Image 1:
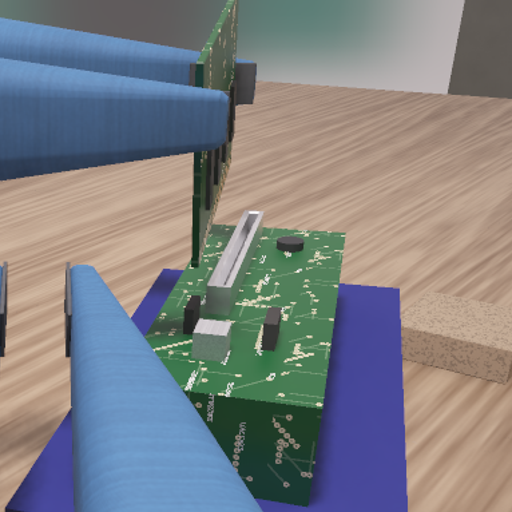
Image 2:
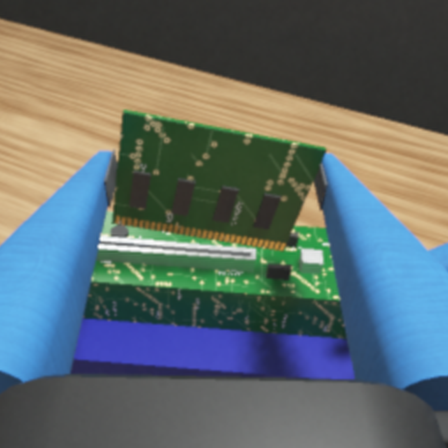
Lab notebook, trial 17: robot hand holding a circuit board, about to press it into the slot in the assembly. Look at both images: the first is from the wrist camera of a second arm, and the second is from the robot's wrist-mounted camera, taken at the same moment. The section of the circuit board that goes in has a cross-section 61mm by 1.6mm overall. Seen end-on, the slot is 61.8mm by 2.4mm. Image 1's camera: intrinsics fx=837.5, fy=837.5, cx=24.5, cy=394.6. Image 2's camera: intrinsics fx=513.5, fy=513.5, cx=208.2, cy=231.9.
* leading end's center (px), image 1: (213, 210)
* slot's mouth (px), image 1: (238, 244)

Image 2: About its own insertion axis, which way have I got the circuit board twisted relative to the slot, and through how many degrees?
Counterclockwise, through 2 degrees.

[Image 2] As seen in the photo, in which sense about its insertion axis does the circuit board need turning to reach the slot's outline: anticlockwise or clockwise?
clockwise

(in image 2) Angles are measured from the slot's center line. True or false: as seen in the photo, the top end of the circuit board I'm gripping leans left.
False

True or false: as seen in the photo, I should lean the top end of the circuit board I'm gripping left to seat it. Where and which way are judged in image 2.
True
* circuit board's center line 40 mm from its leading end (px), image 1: (219, 41)
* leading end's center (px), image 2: (199, 236)
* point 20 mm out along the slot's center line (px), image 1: (245, 168)

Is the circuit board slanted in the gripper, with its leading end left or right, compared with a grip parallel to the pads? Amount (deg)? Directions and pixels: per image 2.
left, 11°
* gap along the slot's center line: 1.2 cm
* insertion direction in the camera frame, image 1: [0.04, 0.88, 0.47]
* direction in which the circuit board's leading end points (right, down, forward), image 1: [0.10, 0.80, 0.59]
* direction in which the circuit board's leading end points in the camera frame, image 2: [-0.20, 0.71, 0.67]

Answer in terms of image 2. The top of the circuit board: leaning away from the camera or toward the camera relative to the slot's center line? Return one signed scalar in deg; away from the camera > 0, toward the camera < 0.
-1
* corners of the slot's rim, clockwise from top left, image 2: (88, 239), (250, 251), (250, 256), (86, 243)
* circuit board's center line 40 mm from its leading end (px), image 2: (224, 141)
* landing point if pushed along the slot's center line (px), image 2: (198, 260)
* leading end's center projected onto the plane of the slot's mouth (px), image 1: (210, 256)

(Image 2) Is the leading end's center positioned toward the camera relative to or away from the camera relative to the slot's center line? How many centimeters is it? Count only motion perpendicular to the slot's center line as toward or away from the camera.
toward, 0.7 cm

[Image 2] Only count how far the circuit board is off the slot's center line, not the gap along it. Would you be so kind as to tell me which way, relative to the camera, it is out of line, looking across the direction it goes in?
Toward the camera
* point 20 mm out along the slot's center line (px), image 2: (168, 206)

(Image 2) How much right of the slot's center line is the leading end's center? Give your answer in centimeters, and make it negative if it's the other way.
+1.1

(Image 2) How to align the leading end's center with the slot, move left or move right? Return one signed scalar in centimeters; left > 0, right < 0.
+1.1
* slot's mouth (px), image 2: (168, 247)

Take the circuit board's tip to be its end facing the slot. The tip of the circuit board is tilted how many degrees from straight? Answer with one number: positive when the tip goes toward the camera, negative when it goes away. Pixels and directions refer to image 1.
-9°

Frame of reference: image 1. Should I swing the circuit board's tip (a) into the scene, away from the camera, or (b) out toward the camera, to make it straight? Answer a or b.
b

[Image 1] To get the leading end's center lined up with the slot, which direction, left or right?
right

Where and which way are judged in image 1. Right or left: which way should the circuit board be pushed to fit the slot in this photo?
It should be pushed to the right.
